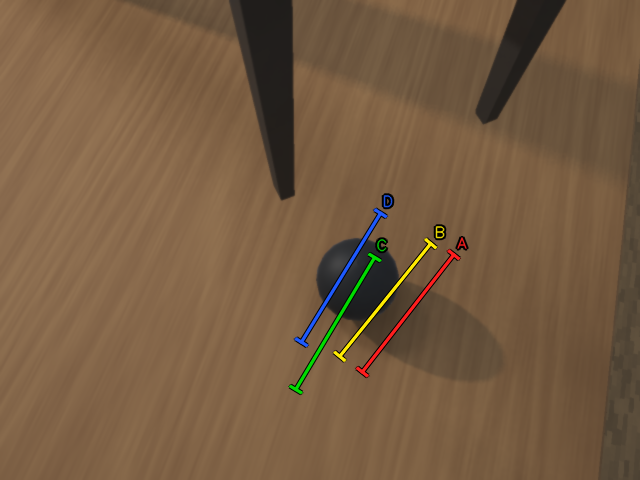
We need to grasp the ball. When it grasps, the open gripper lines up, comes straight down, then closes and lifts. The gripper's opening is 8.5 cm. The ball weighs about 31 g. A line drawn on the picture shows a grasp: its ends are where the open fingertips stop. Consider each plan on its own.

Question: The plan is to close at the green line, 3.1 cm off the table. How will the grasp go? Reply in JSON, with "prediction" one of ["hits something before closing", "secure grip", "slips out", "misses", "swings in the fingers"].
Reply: {"prediction": "hits something before closing"}

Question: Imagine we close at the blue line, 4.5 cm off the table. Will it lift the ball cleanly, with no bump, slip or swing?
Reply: No
